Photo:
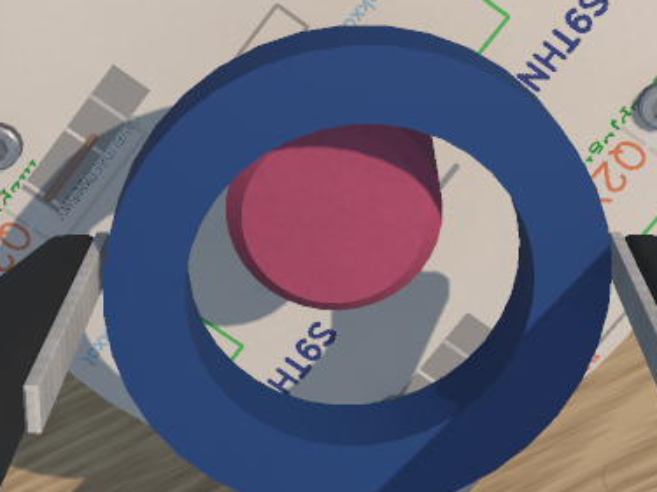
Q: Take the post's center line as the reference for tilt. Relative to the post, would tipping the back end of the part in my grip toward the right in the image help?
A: No
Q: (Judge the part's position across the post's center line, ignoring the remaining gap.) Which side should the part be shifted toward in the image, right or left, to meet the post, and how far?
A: Left, 3 mm
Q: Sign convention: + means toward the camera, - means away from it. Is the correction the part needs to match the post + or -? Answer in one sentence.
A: The correction is +.
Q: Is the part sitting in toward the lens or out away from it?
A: out
